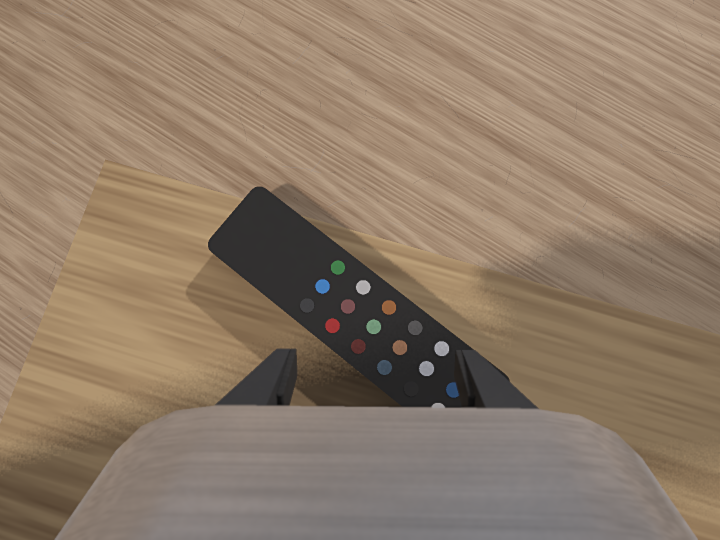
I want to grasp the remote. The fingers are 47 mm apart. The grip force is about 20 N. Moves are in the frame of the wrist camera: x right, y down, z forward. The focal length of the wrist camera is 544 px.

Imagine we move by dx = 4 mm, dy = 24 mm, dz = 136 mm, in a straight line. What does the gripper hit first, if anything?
The remote

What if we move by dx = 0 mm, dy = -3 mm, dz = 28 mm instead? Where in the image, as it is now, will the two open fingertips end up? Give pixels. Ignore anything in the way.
[306, 338] and [440, 339]

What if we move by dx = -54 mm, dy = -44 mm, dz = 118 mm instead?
[219, 238] and [309, 238]

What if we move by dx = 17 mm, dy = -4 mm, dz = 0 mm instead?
[354, 348] and [512, 350]

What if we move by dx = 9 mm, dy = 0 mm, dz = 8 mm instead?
[327, 357] and [477, 358]

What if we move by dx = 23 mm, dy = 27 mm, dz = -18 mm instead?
[376, 474] and [553, 477]

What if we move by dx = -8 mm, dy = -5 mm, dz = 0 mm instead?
[270, 343] and [427, 344]

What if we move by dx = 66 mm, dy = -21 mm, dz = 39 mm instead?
[487, 287] and [615, 288]
